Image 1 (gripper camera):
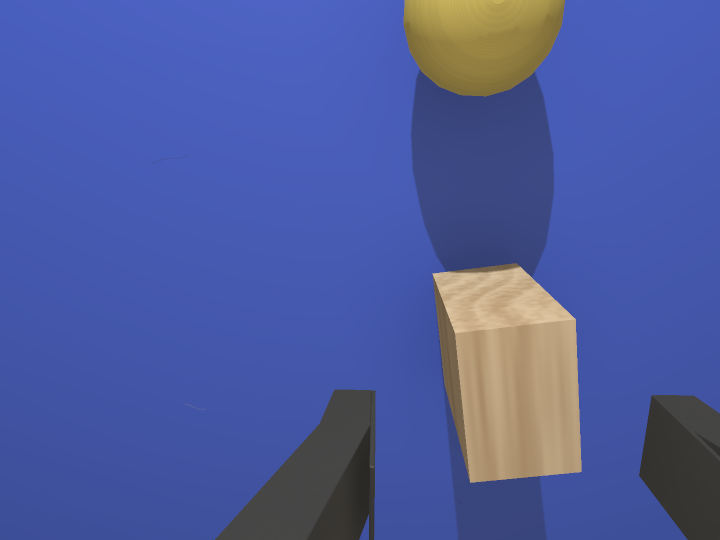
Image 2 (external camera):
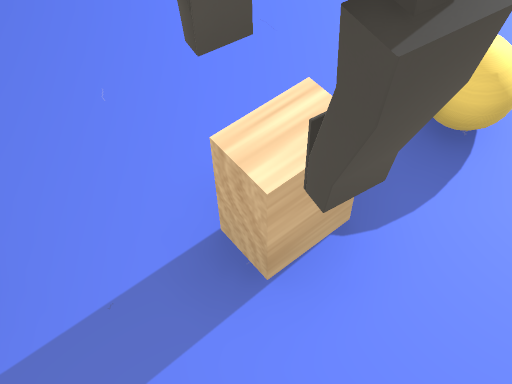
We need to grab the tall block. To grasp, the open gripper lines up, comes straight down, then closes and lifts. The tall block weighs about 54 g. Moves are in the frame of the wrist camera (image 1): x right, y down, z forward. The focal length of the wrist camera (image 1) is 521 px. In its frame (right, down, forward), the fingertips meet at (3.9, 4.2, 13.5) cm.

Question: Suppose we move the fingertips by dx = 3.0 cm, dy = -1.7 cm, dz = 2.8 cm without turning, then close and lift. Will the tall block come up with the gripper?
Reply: No

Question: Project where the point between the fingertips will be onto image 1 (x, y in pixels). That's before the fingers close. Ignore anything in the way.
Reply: (578, 349)
